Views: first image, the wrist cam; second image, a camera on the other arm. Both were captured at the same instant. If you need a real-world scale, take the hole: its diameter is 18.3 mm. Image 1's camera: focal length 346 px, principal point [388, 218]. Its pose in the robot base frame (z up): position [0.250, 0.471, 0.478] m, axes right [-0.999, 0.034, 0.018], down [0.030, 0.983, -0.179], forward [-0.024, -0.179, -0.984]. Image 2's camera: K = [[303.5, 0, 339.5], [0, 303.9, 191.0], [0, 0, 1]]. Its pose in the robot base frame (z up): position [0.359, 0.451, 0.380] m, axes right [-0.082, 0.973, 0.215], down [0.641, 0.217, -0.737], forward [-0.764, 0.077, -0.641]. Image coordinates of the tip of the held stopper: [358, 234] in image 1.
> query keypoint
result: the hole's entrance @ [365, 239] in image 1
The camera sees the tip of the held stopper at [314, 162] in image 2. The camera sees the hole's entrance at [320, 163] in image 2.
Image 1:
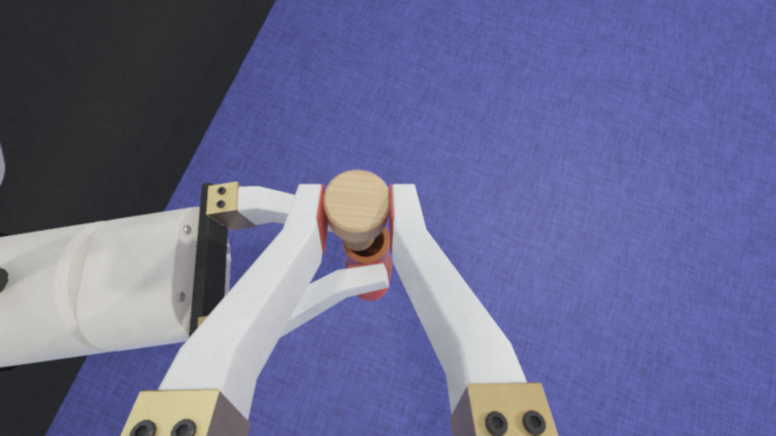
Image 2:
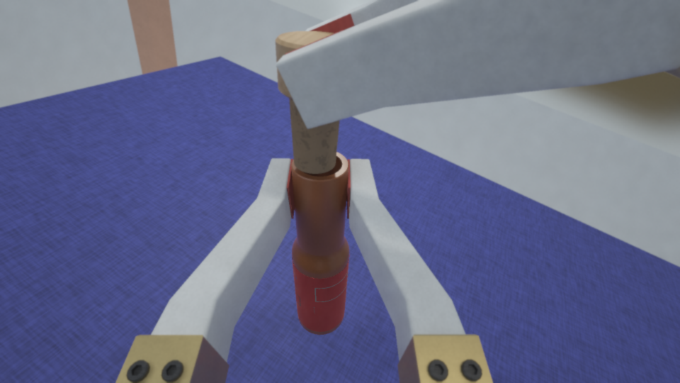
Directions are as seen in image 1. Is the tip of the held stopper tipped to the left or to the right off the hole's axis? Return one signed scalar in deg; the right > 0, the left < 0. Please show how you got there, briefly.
Tip at [358, 234]
30 mm back along its center line: [357, 212]
If it were straight, that would be at [354, 211]
The difference has a component of 3.1 px to the right
At about 2.46 px/mm, that's 3.1 / 2.46 = 1.3 mm
Its rear end leans asin(1.3 / 30) = 2° that way, so its tip points to the left
So: -2
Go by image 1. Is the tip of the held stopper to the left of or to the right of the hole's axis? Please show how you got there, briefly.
Tip at [358, 234], hole at [365, 239]
Gap along the axis ≈ 2.8 mm
Pushed straight in, it lands at [358, 236]
Its miss has a component of 7.0 px to the left
Scale that way ≈ 2.02 px/mm
Offset = 7.0 / 2.02 = 3.5 mm
So: left
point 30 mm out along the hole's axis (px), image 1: [363, 217]
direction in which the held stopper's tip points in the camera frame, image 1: [-0.07, 0.34, 0.94]
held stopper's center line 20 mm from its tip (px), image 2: [315, 114]
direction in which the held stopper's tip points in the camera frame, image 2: [-0.06, 0.80, 0.60]
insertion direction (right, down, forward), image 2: [-0.04, 0.77, 0.63]
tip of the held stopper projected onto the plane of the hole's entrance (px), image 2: [315, 168]
